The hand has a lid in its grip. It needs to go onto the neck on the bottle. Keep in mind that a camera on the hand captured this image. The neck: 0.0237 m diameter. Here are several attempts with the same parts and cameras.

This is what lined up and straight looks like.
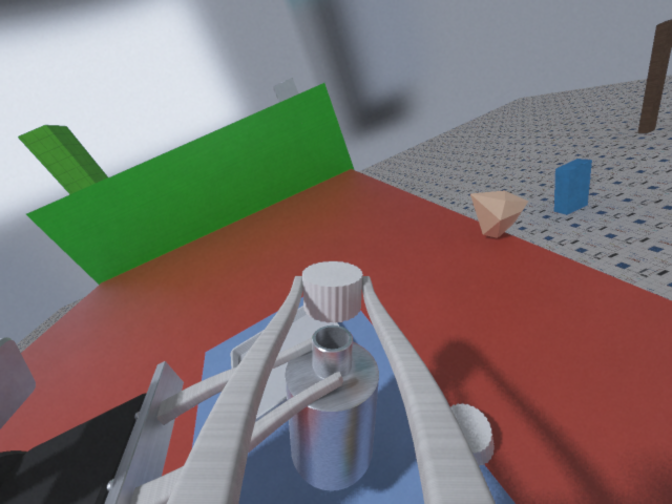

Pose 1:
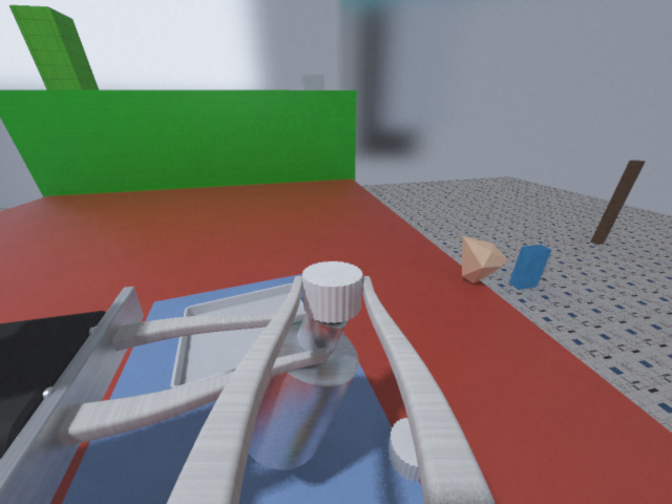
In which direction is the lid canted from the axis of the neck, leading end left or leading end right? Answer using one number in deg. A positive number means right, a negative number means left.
20
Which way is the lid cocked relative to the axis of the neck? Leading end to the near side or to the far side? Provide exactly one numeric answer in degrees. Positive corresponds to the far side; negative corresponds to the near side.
6
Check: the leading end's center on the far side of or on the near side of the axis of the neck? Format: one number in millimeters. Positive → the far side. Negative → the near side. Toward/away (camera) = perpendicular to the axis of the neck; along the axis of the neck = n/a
-2
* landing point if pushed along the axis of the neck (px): [328, 315]
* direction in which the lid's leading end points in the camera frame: [-0.01, 0.94, 0.35]

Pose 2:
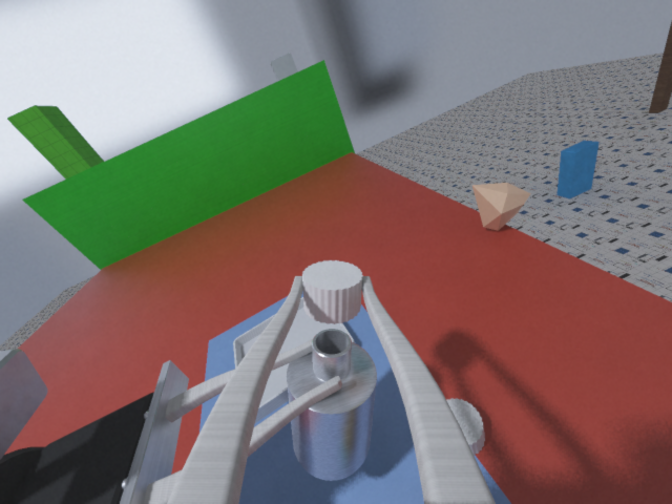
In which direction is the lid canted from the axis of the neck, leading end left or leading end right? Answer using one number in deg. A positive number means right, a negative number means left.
0
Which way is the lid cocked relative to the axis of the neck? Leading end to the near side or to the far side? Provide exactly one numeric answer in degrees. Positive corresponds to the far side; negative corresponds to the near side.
0
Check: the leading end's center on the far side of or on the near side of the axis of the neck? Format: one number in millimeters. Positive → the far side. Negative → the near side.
0
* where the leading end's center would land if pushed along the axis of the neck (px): [332, 341]
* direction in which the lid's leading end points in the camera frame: [-0.01, 0.91, 0.41]

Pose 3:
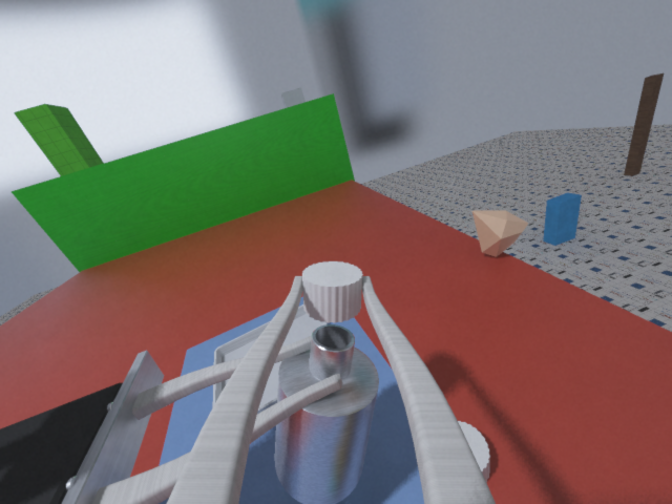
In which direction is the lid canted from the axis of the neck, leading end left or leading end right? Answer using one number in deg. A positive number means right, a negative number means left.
5
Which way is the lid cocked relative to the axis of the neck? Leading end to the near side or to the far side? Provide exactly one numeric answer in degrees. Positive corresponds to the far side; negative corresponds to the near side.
3
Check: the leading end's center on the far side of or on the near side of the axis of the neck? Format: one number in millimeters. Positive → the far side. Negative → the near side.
7
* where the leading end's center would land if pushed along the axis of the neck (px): [329, 328]
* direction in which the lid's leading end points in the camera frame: [-0.01, 0.94, 0.35]

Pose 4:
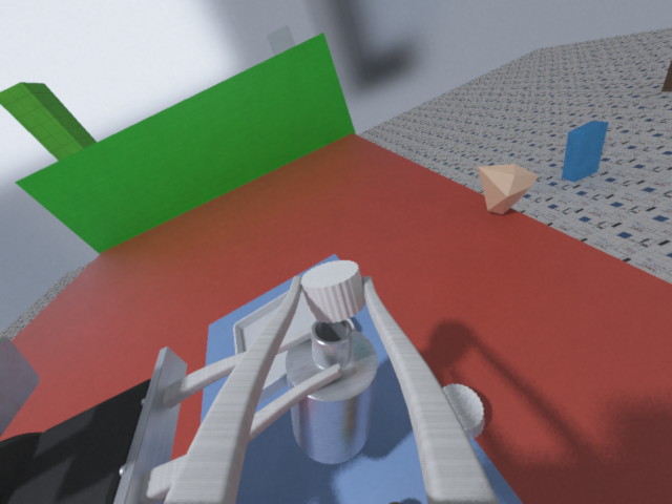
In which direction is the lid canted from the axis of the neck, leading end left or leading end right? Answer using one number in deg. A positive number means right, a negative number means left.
14
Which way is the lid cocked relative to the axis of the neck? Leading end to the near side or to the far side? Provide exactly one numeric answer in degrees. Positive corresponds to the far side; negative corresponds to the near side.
-8
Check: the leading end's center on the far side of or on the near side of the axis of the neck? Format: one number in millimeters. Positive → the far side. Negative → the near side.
1
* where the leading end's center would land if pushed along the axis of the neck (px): [337, 328]
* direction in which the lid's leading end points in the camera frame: [0.24, 0.92, 0.32]

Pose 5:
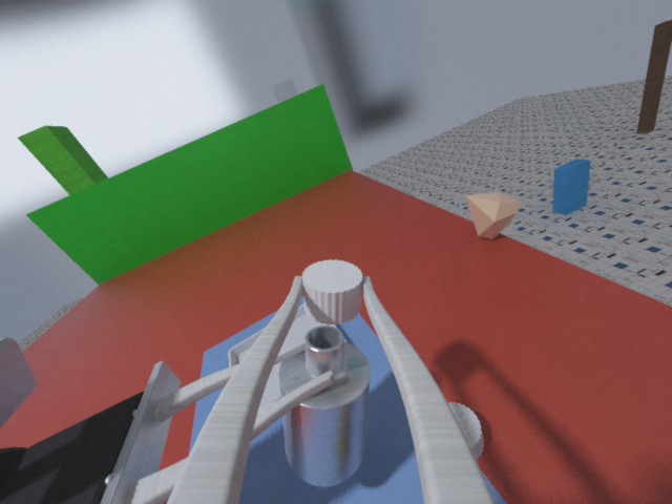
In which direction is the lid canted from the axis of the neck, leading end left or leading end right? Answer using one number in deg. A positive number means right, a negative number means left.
0
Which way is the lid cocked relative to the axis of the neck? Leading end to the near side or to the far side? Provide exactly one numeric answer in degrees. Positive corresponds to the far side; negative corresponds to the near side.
8
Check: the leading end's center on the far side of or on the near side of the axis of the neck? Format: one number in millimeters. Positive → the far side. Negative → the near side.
-2
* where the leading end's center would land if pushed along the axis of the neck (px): [332, 339]
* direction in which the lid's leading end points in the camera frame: [-0.01, 0.88, 0.47]

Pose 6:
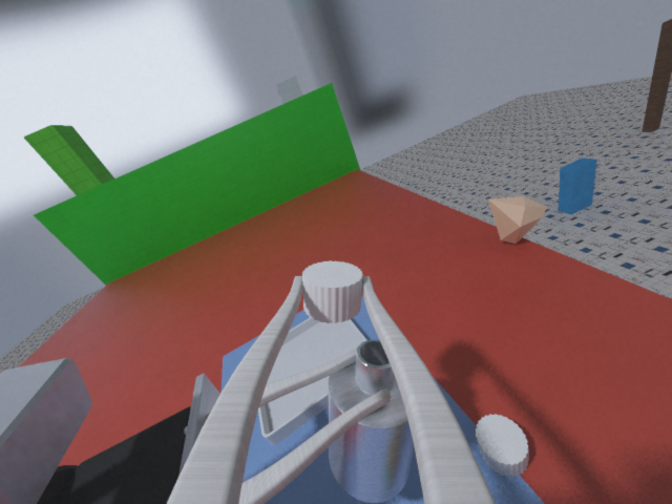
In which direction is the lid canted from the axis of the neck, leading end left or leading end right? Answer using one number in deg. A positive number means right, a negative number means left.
0
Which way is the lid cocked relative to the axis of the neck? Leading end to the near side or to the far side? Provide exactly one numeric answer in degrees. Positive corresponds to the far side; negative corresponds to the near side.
1
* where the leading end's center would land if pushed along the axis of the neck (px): [332, 349]
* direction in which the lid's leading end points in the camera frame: [-0.01, 0.93, 0.37]

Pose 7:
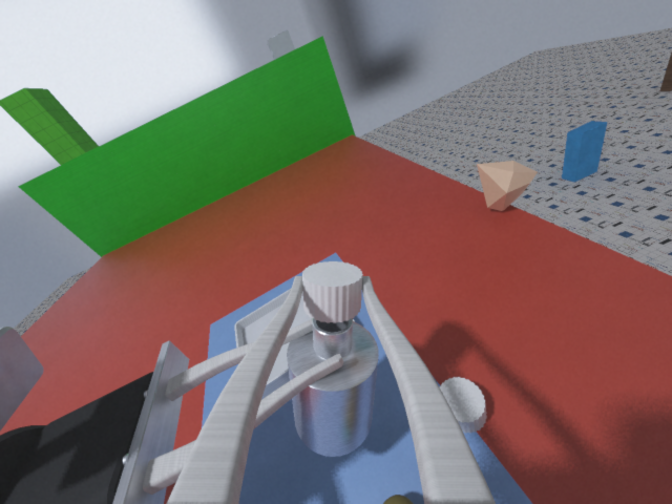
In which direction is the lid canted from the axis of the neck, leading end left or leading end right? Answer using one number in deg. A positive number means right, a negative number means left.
-1
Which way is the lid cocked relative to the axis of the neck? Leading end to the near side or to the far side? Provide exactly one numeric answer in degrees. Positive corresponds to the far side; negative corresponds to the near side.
-7
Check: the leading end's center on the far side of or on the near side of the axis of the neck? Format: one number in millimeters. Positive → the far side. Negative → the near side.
-3
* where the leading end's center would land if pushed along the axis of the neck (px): [332, 322]
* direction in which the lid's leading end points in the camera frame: [-0.01, 0.94, 0.35]
